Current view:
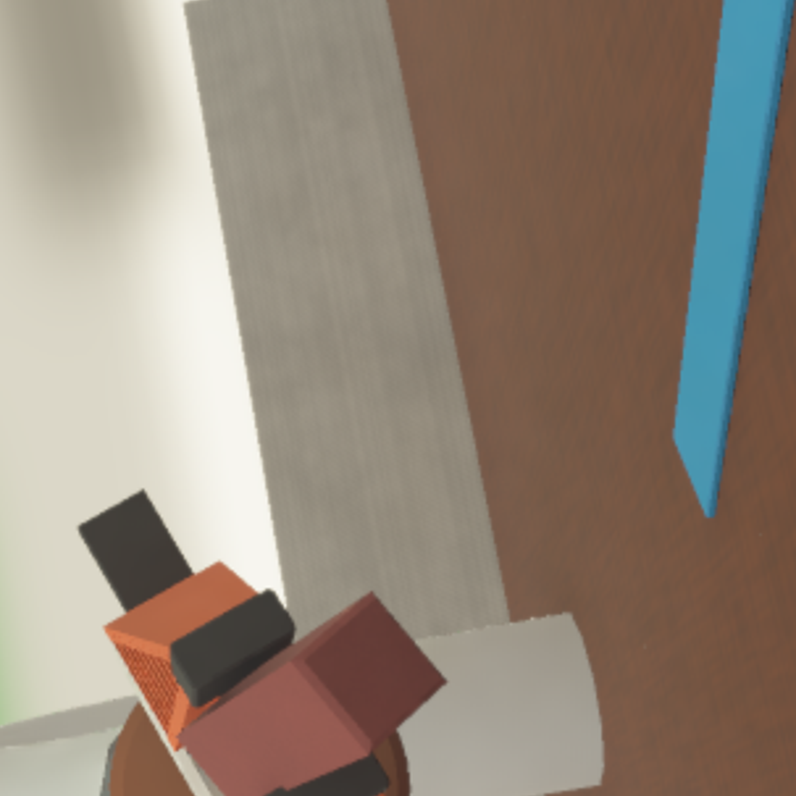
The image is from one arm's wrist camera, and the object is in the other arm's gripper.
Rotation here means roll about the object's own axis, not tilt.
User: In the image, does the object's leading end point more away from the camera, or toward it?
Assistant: Toward
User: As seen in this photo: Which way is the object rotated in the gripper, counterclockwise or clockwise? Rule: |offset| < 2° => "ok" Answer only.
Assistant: Counterclockwise
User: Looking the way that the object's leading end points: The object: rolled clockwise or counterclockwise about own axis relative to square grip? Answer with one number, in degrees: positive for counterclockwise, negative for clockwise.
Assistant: -13
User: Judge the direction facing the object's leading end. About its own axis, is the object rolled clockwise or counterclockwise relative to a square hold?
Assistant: Counterclockwise
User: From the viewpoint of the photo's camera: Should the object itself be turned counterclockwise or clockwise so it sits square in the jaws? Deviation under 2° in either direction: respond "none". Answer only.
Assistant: Clockwise
